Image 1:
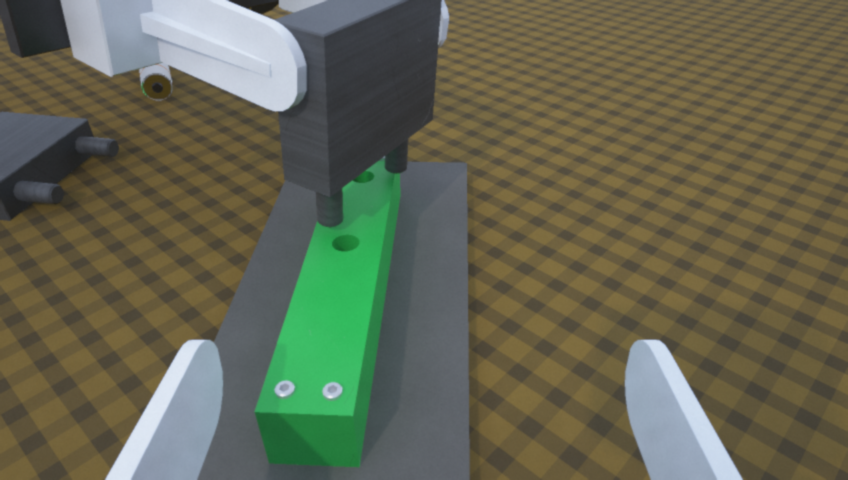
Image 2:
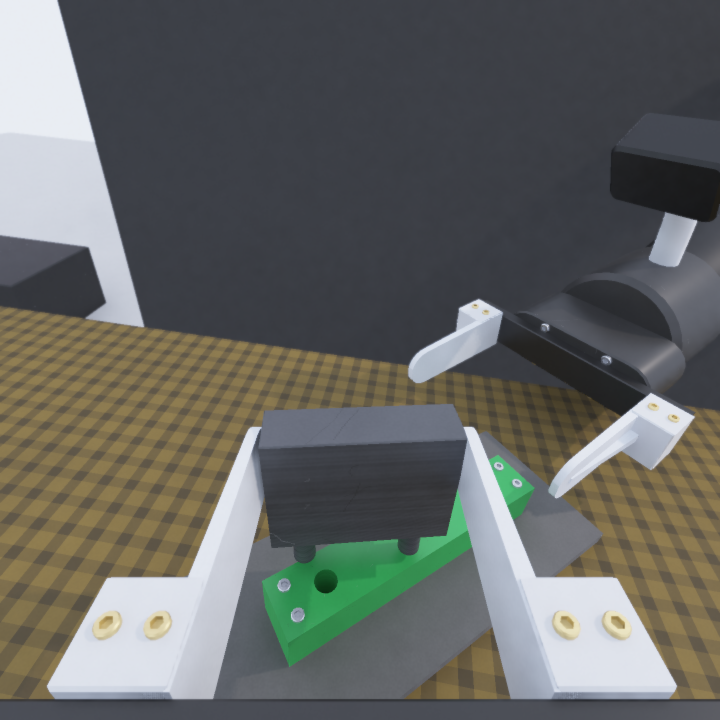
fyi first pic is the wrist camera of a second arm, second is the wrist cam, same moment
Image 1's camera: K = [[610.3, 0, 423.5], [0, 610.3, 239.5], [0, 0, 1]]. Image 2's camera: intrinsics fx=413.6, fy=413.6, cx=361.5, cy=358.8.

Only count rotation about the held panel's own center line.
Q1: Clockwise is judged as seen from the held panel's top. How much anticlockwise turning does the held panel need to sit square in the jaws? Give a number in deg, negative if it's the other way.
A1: -6
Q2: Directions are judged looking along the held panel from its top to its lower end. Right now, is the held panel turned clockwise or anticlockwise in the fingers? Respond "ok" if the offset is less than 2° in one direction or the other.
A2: Anticlockwise
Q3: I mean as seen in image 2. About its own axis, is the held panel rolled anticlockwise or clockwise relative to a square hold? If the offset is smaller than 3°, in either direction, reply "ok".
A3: Anticlockwise
